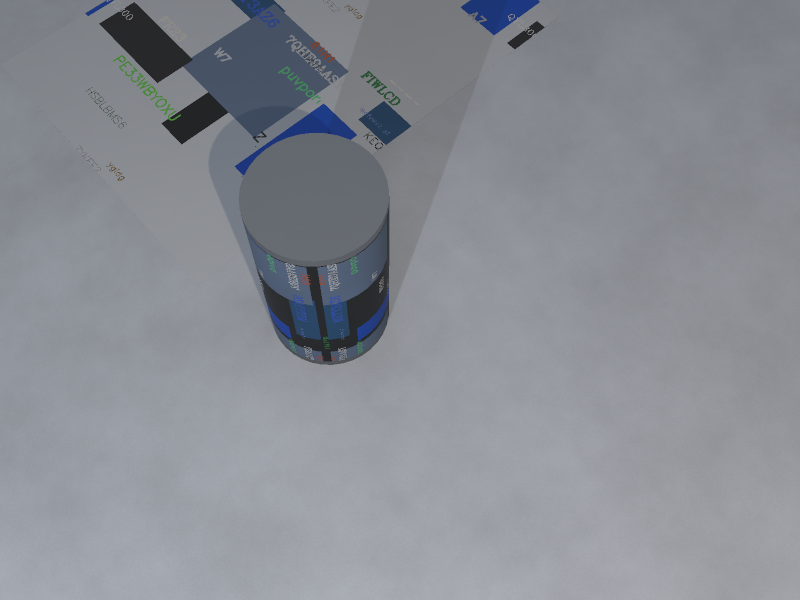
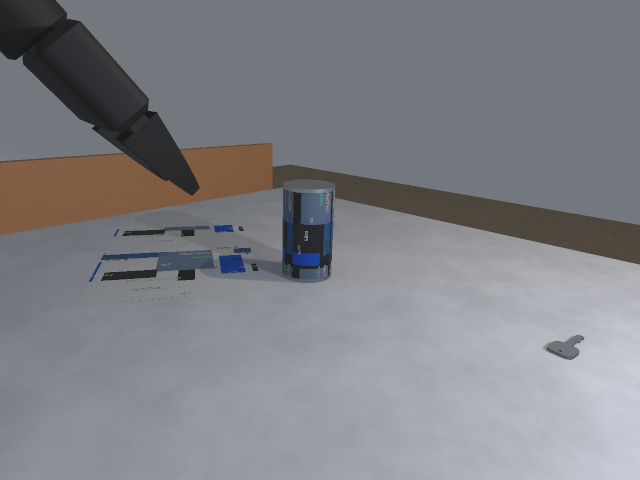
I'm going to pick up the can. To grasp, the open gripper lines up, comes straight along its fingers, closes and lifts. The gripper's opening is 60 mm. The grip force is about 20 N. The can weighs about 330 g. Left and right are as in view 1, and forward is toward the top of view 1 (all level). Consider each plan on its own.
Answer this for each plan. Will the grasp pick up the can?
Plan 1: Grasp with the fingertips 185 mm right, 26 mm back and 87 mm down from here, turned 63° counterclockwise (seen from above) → No
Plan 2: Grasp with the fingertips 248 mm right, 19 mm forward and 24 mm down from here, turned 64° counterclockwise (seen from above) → No
